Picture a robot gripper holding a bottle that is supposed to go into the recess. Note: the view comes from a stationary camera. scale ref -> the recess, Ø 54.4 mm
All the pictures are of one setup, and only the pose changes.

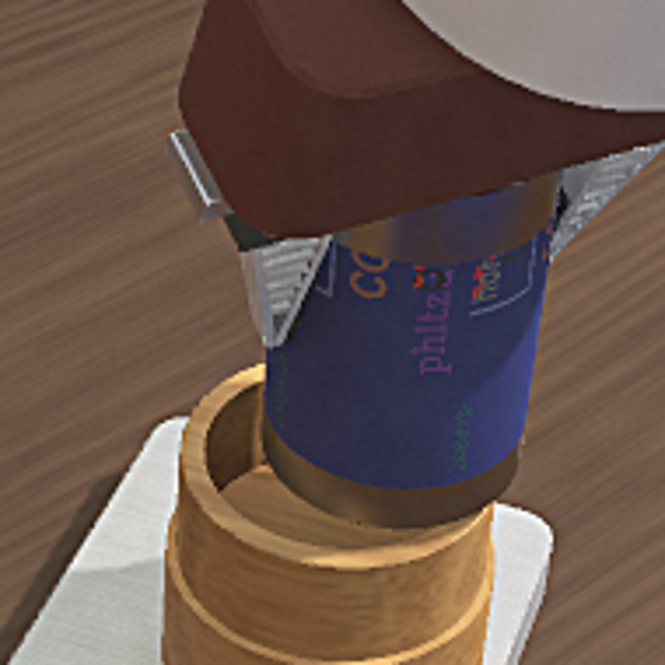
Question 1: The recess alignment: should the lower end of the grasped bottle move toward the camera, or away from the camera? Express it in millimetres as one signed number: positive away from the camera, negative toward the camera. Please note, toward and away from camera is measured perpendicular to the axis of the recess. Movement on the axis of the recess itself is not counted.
-1

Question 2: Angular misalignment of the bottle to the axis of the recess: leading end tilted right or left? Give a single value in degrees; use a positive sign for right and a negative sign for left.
0

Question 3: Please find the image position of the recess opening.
(339, 454)

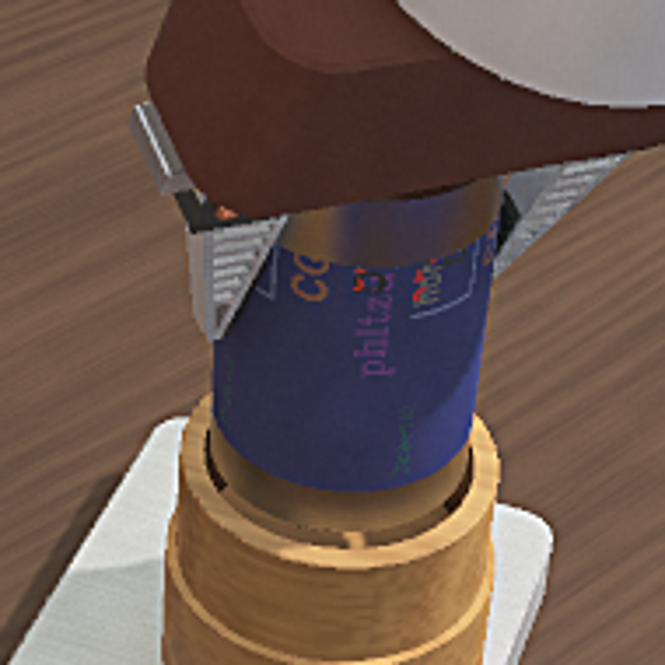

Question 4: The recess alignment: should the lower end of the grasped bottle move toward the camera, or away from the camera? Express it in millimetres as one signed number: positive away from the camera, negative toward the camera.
-1

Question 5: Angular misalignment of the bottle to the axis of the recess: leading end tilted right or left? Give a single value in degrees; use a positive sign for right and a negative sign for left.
0

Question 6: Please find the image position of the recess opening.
(339, 454)

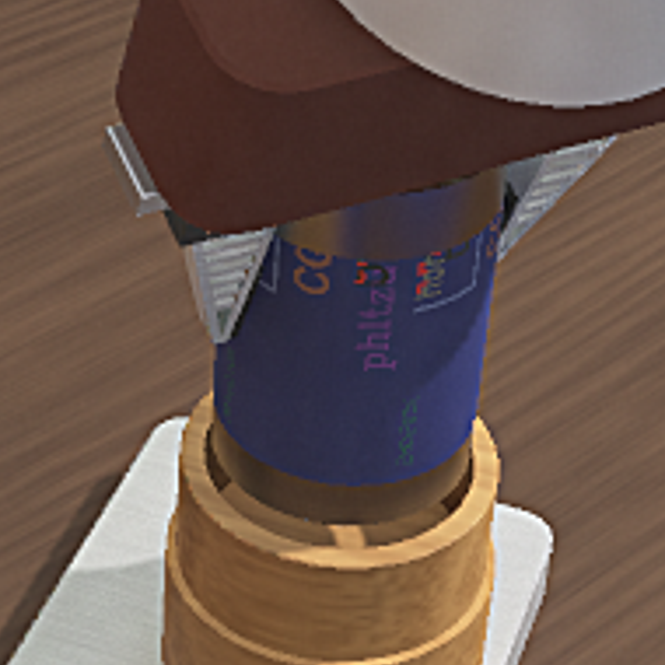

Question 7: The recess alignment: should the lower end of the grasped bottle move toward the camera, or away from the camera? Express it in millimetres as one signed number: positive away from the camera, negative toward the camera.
0

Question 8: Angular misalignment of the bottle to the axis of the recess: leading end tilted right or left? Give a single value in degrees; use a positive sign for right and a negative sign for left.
0

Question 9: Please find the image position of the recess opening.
(339, 454)

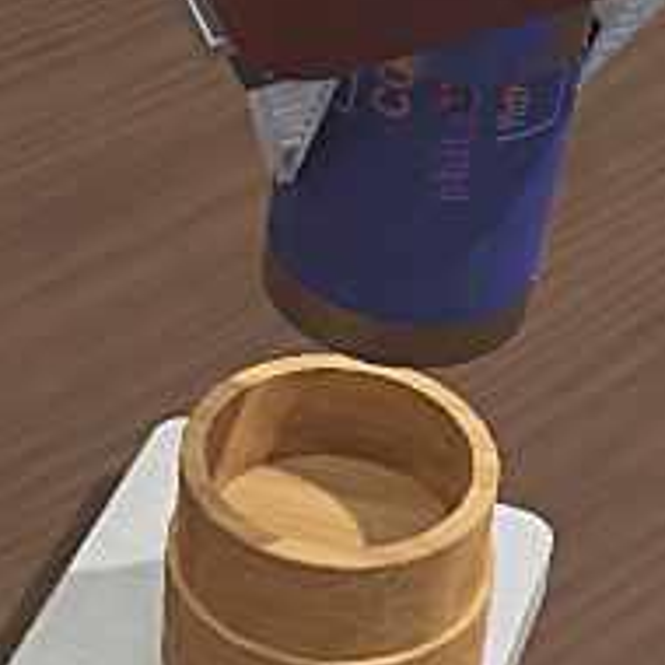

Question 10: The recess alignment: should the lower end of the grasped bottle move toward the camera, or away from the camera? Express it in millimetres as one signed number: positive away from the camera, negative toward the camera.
-3

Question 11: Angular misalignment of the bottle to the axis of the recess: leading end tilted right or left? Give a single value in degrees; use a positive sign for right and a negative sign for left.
-4

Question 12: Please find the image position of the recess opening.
(339, 454)

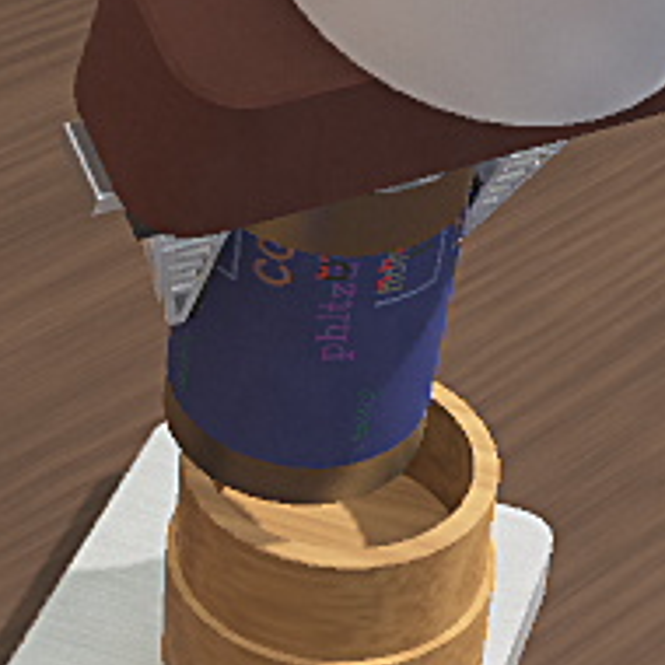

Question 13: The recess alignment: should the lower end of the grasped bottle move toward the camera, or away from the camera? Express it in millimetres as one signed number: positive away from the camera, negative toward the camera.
0

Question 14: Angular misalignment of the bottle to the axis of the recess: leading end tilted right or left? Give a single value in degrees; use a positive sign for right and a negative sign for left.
-3

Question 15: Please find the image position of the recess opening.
(339, 454)

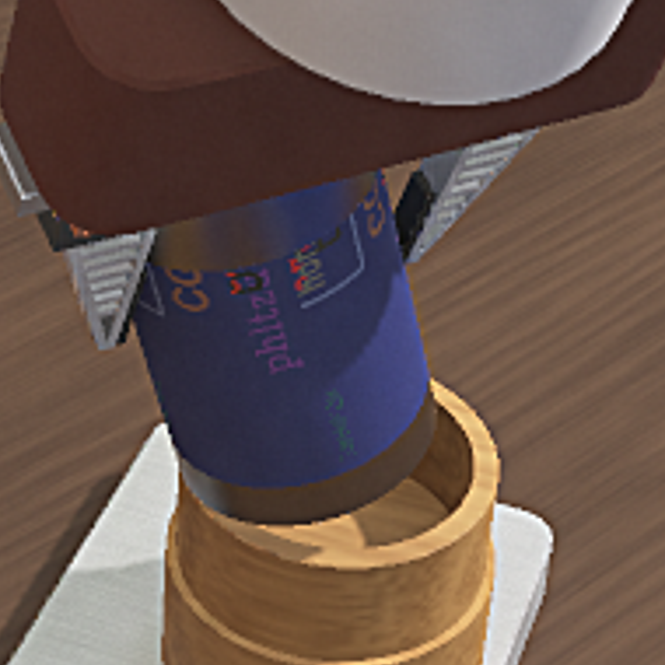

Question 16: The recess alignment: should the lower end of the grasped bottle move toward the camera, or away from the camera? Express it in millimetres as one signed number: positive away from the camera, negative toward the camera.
5

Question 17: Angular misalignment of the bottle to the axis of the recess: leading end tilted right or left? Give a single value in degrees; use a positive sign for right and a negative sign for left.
15

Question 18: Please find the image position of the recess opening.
(339, 454)

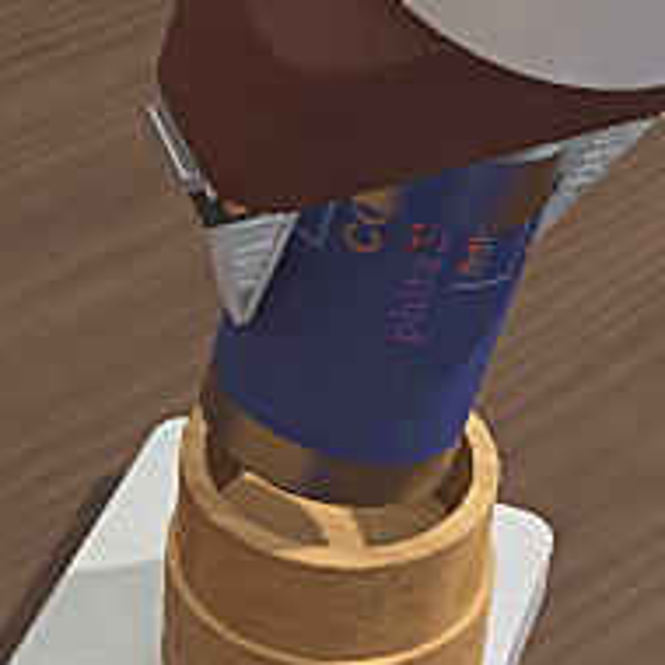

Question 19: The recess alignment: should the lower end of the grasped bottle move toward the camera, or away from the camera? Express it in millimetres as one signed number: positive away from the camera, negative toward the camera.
1

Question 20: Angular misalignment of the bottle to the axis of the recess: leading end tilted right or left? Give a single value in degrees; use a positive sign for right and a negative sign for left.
-11

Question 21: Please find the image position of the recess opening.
(339, 454)
